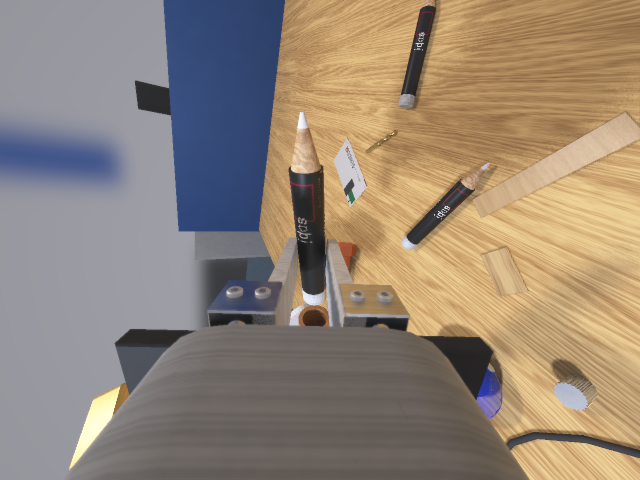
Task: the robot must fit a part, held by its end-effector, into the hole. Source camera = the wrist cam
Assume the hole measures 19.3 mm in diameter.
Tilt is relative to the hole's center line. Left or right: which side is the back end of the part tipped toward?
Left
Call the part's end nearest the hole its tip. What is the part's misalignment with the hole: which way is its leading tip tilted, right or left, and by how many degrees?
Right, 3 degrees
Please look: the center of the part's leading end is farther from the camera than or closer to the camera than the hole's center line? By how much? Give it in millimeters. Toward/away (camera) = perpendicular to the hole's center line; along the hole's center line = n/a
closer, 3.3 mm
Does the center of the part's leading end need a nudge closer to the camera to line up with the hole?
no
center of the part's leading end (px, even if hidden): (315, 296)
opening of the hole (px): (314, 318)
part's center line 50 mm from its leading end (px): (311, 239)
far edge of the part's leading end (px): (315, 288)
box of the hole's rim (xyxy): [302, 308, 326, 329]
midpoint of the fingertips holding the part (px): (312, 251)
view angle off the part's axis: 40°
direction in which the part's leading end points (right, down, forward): [0.03, 0.81, 0.59]
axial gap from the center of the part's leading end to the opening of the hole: 30.2 mm
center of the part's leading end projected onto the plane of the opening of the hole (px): (314, 322)
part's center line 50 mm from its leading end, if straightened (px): (315, 239)
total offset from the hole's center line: 3.3 mm
